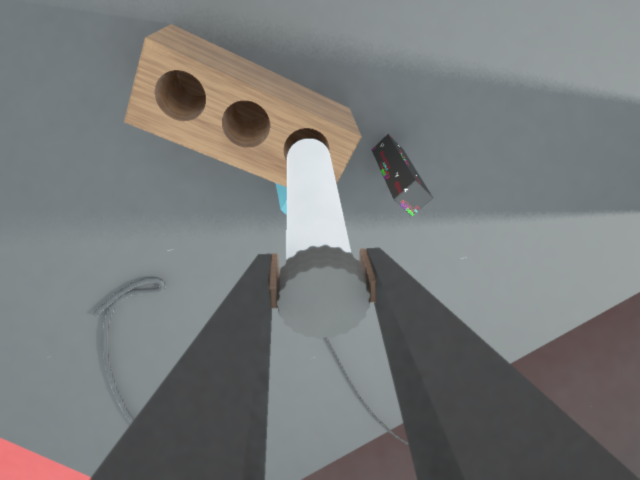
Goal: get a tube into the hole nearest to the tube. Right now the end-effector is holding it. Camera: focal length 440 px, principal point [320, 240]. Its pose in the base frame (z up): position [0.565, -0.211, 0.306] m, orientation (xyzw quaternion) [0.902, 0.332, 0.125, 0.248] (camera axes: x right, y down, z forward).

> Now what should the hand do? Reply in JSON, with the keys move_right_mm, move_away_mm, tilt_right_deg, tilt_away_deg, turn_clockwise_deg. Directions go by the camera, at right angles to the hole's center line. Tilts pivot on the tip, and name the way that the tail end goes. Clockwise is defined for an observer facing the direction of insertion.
{"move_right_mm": -0.7, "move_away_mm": 0.6, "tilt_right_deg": 0, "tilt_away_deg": 0, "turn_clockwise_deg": 0}

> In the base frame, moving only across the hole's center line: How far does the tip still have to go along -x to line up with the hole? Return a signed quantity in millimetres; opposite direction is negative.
0.0

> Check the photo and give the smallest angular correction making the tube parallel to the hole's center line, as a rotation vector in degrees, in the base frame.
[0, 0, 0]

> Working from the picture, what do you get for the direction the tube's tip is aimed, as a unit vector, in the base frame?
[0.00, 0.00, -1.00]

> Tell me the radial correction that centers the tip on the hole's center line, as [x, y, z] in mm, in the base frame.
[0.0, -1.0, 0.0]
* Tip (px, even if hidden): [308, 159]
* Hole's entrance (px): [306, 150]
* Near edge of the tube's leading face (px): [306, 140]
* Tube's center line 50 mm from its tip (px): [312, 197]
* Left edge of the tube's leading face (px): [289, 160]
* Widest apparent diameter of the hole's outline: 46 px
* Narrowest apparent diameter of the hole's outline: 44 px
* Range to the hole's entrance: 27.6 cm
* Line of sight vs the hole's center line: 21°
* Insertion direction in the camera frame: [-0.06, -0.53, 0.85]
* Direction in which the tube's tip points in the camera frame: [-0.06, -0.53, 0.84]
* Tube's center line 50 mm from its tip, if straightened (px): [312, 197]
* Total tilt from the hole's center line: 0°
